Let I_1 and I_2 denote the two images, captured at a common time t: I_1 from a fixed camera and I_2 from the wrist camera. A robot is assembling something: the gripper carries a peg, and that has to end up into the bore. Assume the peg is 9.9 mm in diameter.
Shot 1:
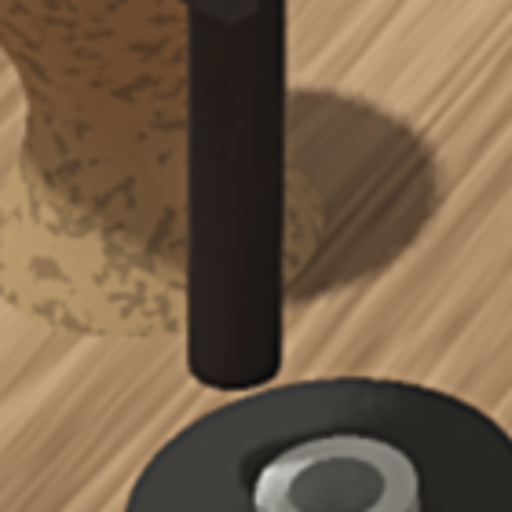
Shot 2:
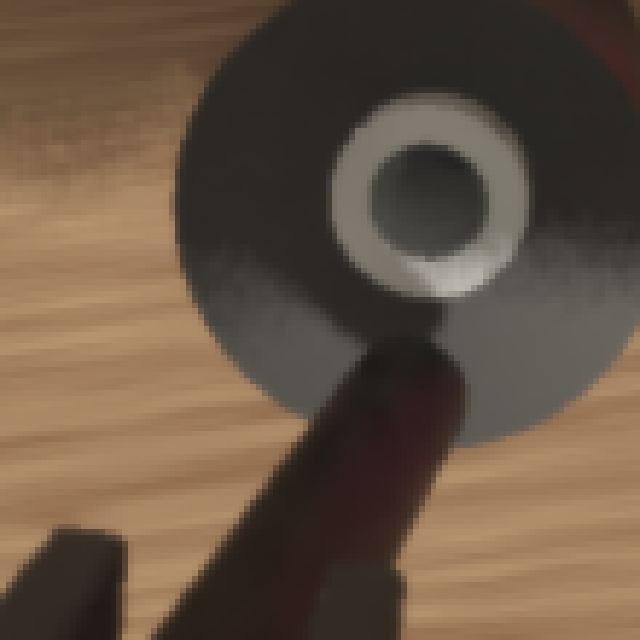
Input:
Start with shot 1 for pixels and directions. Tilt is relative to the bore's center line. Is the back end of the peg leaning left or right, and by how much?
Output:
Right, 6°
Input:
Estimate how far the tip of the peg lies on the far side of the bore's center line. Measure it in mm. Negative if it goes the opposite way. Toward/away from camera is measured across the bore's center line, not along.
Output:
9.3
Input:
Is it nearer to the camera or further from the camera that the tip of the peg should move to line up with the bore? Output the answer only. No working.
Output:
nearer
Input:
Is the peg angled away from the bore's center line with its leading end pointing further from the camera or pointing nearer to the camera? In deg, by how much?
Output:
0°
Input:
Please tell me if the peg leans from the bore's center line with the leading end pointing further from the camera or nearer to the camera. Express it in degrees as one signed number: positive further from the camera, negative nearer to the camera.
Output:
0
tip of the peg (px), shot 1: [234, 362]
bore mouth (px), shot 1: [336, 488]
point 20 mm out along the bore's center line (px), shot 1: [320, 336]
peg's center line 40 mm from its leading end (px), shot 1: [237, 41]
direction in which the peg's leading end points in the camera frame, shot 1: [-0.07, 0.86, 0.50]
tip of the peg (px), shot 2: [407, 395]
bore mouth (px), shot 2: [428, 202]
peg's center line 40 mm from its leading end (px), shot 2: [277, 610]
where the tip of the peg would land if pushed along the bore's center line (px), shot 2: [422, 348]
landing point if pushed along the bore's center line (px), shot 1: [244, 443]
